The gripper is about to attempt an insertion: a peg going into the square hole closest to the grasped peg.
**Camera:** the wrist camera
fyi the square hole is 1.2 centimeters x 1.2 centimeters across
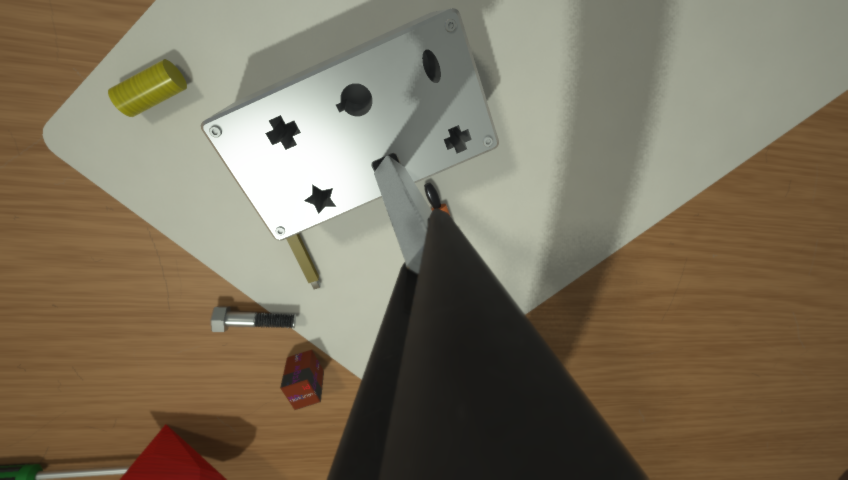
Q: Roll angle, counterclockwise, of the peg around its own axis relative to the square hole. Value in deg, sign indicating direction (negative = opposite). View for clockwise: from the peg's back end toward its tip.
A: 29
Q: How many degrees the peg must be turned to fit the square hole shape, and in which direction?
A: 29° clockwise
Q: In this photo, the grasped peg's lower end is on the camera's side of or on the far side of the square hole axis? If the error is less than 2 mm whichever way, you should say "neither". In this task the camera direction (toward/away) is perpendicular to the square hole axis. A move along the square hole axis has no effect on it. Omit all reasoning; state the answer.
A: neither
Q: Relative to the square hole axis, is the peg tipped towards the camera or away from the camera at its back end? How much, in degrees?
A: 1° towards
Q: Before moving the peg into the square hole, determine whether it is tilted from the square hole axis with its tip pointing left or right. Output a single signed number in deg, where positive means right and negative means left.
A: -4
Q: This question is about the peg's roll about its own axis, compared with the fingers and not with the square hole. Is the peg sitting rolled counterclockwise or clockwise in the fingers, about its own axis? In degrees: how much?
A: 14° clockwise
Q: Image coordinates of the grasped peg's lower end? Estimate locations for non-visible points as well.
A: (389, 170)
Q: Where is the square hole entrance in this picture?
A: (388, 169)
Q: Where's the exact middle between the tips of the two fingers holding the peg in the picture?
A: (423, 240)
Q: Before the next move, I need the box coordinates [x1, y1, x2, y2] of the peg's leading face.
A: [374, 155, 404, 185]
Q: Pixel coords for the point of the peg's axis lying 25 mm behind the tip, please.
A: (397, 188)
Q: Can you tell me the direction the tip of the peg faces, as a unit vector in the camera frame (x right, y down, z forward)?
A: [-0.21, -0.43, 0.88]
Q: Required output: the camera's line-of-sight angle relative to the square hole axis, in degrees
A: 18
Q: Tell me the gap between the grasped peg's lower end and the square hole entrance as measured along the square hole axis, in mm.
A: 3.0
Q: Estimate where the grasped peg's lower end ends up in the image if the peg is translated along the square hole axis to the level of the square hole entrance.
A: (389, 168)
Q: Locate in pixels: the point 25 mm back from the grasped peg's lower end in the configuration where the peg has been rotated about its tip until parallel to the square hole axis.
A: (393, 190)
